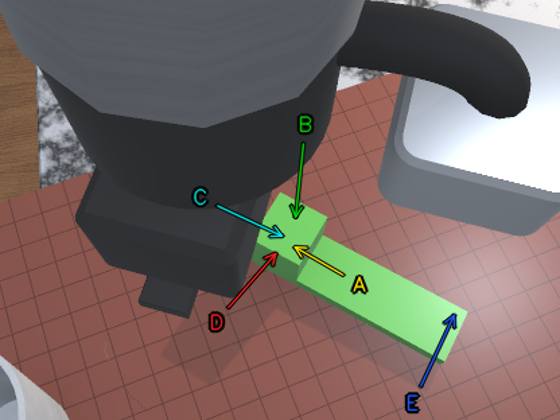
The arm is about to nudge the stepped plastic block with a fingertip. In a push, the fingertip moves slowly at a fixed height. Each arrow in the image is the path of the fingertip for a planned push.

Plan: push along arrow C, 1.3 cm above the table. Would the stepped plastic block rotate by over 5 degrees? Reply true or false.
false
